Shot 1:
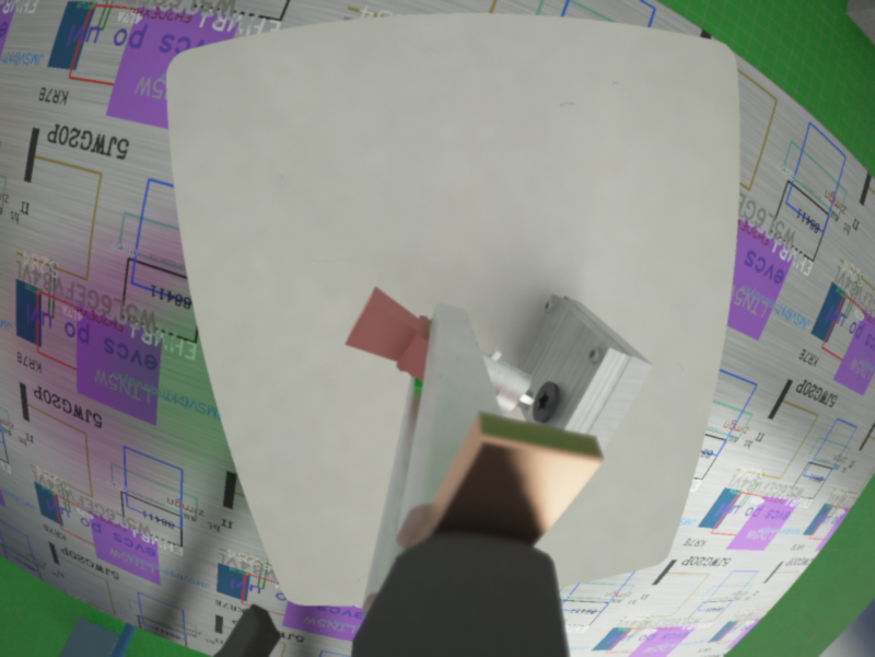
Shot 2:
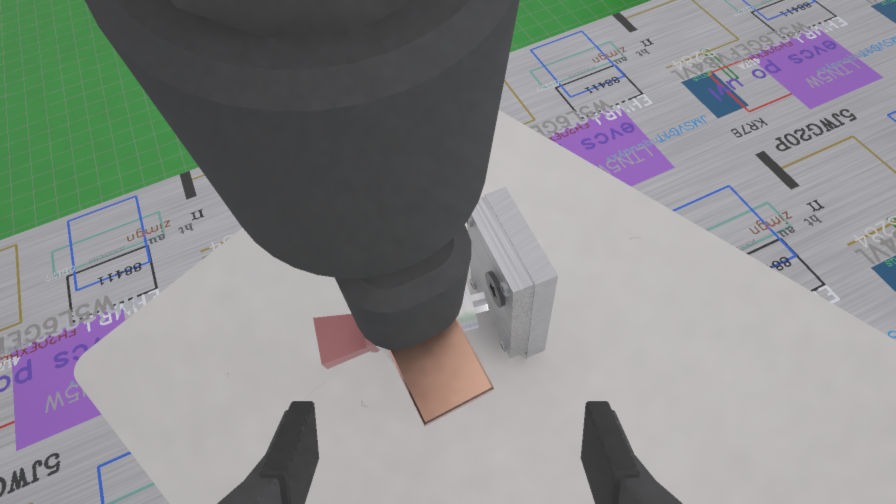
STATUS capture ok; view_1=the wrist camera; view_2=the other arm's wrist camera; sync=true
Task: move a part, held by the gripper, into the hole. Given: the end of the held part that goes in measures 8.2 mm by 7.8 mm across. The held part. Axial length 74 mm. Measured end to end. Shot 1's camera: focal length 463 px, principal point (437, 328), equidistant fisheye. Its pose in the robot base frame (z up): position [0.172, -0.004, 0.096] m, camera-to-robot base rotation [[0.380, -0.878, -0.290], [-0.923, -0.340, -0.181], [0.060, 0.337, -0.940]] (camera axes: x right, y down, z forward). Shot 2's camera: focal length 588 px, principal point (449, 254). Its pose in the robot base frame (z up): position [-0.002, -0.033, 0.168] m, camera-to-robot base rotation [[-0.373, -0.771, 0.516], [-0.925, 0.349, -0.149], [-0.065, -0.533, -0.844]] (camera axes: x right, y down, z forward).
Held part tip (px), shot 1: (528, 402)
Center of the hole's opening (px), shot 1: (543, 401)
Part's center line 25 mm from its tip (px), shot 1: (475, 375)
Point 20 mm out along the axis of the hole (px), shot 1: (498, 386)
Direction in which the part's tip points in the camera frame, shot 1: [0.86, 0.46, 0.21]
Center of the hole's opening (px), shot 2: (492, 290)
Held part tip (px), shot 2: (485, 300)
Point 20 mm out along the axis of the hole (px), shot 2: (450, 306)
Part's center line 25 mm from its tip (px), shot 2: (430, 315)
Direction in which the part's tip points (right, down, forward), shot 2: [0.97, -0.24, 0.07]
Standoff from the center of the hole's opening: 4.7 mm
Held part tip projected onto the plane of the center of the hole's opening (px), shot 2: (495, 297)
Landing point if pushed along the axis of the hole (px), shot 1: (538, 405)
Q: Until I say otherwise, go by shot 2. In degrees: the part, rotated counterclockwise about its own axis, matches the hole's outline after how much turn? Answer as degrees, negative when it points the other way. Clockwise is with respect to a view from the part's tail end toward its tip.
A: 12
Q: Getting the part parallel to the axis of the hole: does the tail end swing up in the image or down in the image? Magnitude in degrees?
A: 7° down
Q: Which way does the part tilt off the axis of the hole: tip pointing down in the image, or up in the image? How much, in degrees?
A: 7° down
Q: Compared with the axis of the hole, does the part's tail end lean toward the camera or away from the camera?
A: Away
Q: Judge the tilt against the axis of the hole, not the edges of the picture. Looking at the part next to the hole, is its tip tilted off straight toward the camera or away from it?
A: Its tip is tilted off toward the camera.
